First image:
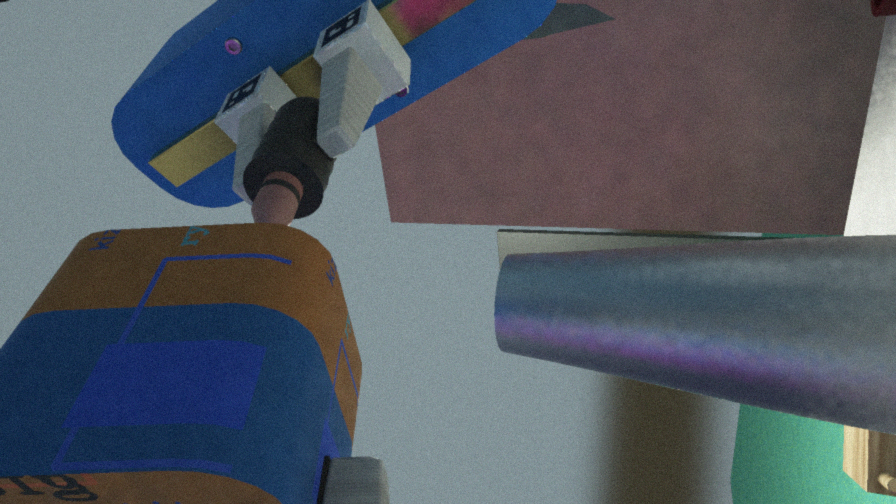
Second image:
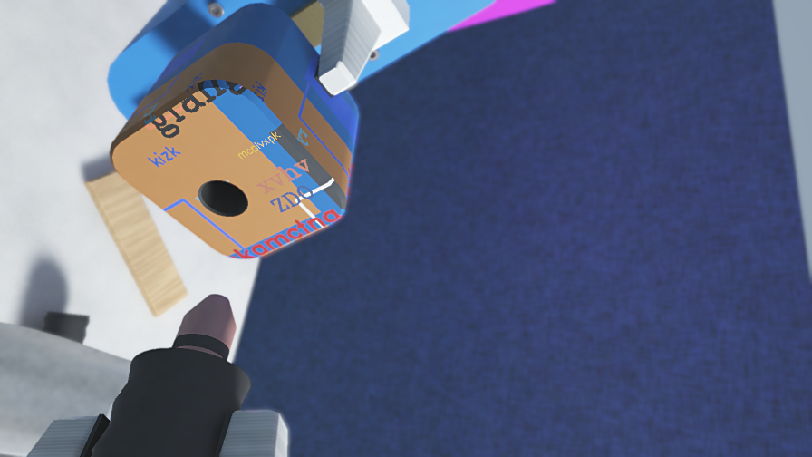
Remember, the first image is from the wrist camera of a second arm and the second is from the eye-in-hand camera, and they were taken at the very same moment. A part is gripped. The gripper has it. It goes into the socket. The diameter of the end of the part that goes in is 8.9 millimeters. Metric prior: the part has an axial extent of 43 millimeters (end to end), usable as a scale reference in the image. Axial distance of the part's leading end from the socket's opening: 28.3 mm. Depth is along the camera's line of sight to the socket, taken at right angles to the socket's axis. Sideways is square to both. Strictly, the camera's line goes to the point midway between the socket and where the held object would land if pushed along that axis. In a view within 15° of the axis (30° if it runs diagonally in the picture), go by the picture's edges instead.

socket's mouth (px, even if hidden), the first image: [261, 324]
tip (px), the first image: [265, 227]
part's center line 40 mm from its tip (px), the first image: [308, 131]
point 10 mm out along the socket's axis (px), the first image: [275, 281]
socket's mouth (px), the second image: [223, 199]
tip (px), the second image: [218, 300]
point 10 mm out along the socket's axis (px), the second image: [210, 231]
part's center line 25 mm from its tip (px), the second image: [168, 445]
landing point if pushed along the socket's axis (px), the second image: [254, 194]
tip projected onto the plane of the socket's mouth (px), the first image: [226, 335]
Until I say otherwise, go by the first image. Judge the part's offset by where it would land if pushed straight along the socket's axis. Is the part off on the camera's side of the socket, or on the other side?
the other side
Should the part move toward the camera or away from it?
toward
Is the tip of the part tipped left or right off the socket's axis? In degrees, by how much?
left, 2°
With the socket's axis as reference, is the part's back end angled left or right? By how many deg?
right, 2°
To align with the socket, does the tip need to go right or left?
right
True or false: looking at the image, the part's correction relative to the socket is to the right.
True
